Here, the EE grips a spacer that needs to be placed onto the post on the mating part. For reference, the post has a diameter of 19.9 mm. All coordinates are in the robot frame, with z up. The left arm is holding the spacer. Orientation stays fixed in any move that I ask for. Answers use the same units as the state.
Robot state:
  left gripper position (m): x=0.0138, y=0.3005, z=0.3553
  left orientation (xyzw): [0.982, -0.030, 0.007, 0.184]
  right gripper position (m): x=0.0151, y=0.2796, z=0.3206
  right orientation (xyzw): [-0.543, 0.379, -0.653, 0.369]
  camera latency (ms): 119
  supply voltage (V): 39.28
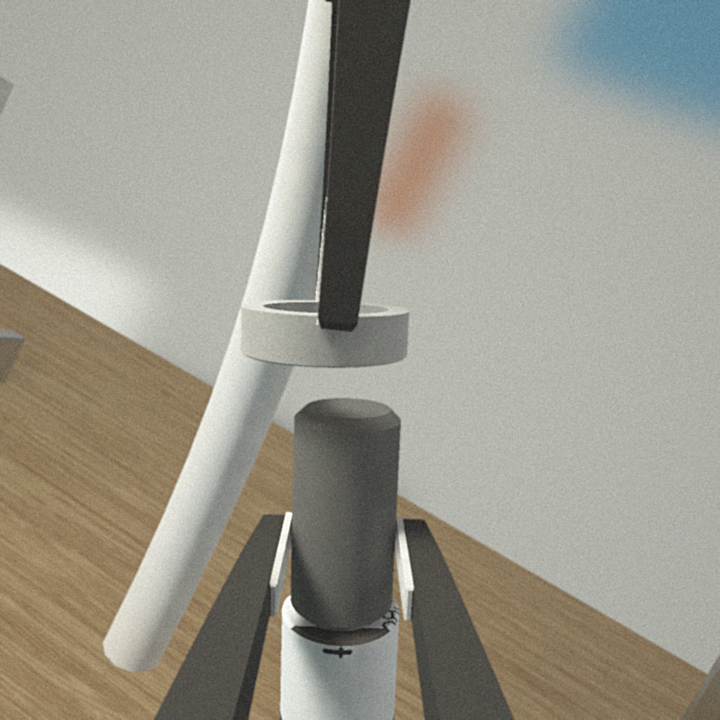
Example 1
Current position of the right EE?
x=0.0151, y=0.2796, z=0.3206
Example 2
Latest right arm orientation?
[-0.543, 0.379, -0.653, 0.369]
